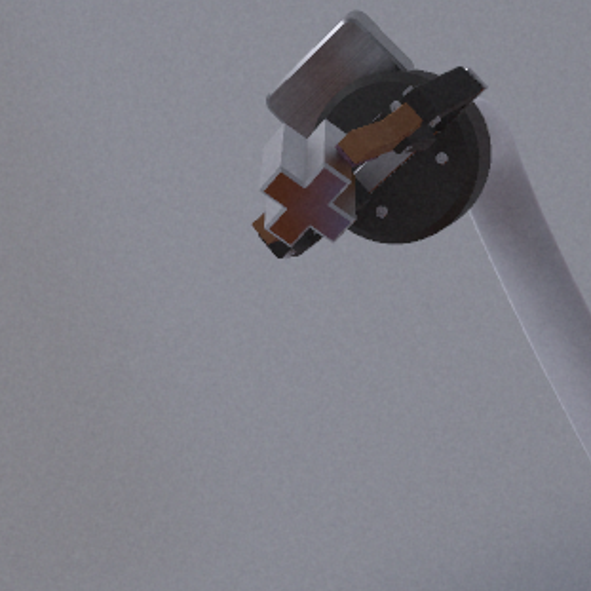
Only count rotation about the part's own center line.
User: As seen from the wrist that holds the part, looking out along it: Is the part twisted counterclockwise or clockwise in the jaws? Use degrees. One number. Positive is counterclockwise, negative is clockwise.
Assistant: -5

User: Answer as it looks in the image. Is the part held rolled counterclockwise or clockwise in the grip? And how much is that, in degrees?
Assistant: 5 deg counterclockwise
